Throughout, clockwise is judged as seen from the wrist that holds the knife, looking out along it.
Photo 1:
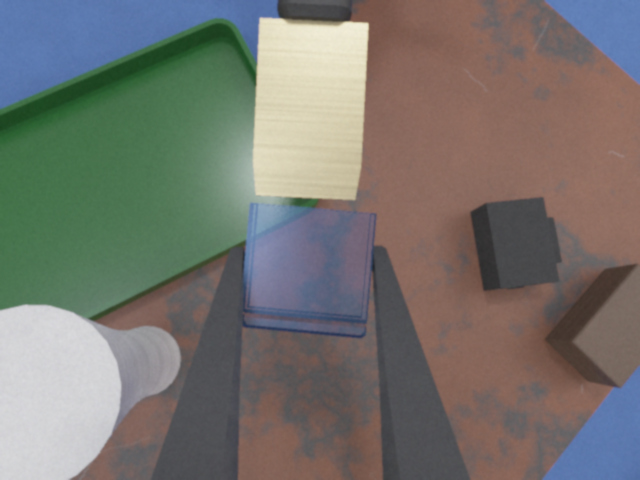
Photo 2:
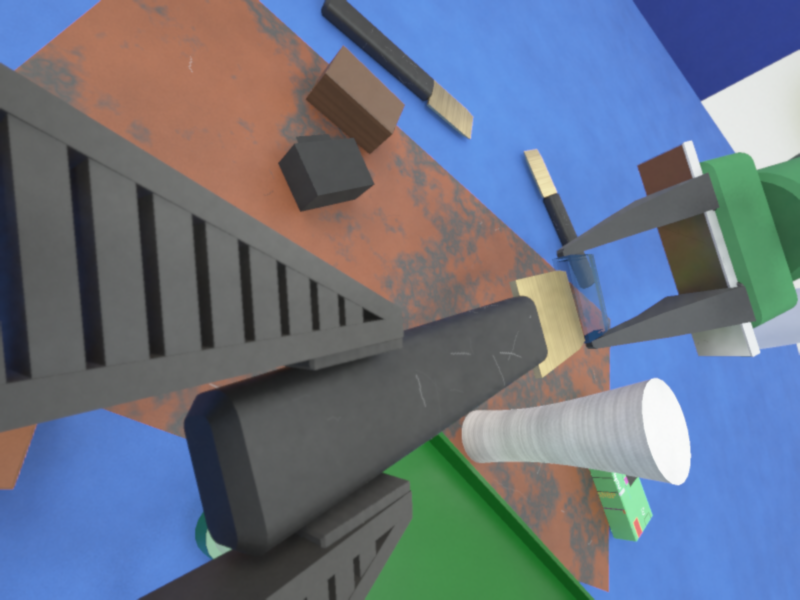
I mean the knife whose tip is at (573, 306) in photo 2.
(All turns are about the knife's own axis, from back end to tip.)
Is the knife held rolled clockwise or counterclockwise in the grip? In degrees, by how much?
counterclockwise, 12°
